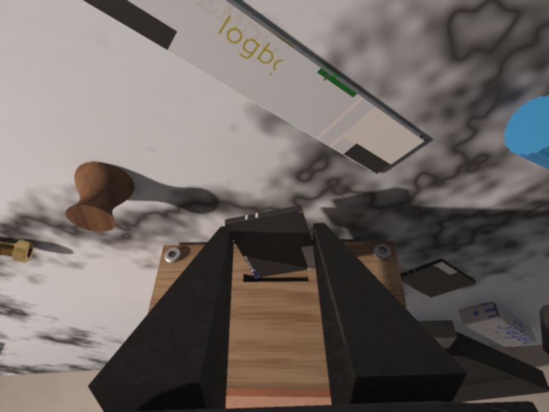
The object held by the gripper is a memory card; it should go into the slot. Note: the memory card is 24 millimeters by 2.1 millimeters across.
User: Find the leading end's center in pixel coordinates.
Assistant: (287, 270)
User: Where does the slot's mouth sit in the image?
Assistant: (275, 277)
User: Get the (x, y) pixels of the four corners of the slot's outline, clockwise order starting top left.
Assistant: (243, 273), (308, 272), (308, 281), (242, 282)
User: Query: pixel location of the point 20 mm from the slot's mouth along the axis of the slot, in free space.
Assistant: (271, 251)
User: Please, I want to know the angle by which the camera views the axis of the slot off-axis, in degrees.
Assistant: 26°
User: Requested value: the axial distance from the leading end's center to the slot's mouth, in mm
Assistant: 10 mm
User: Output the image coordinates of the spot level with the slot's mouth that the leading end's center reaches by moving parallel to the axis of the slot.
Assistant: (288, 282)
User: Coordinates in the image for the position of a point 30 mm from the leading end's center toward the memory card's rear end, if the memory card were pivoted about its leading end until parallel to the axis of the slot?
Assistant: (282, 224)
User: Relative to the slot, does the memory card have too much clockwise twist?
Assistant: No.
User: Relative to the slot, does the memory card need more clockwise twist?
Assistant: Yes.
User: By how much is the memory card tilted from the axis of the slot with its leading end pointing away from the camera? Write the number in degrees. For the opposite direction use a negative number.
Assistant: -7
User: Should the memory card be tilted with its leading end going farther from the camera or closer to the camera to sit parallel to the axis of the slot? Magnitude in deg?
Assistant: Farther, 7°
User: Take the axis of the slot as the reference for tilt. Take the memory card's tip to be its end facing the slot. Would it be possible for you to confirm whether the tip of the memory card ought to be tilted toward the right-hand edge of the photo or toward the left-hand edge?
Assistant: It ought to be tilted toward the left-hand edge.
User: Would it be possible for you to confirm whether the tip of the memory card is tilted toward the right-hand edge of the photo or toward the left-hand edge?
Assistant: It is tilted toward the right-hand edge.
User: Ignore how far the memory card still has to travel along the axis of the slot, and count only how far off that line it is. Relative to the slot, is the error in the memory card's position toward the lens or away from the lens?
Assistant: Toward the lens
